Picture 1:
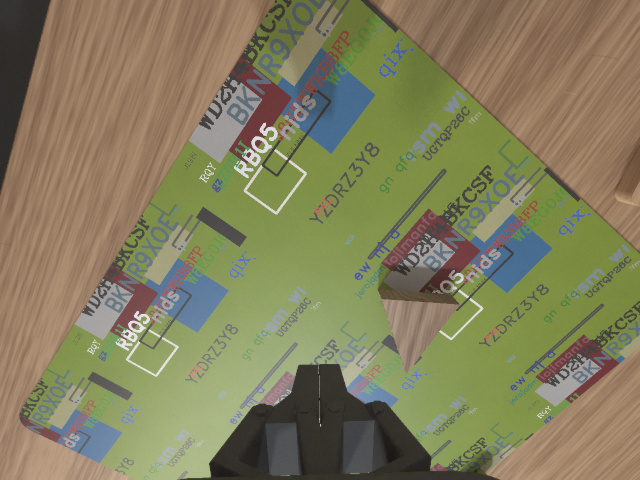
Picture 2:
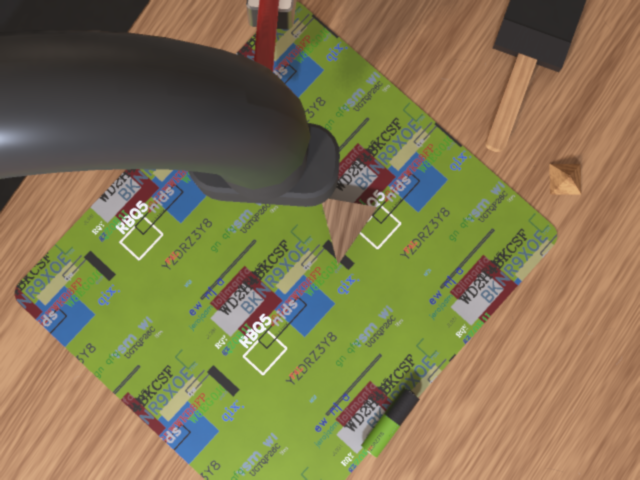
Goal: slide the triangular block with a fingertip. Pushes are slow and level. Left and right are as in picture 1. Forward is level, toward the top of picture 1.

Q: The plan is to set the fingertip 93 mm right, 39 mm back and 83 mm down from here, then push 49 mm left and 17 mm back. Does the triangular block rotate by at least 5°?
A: Yes.
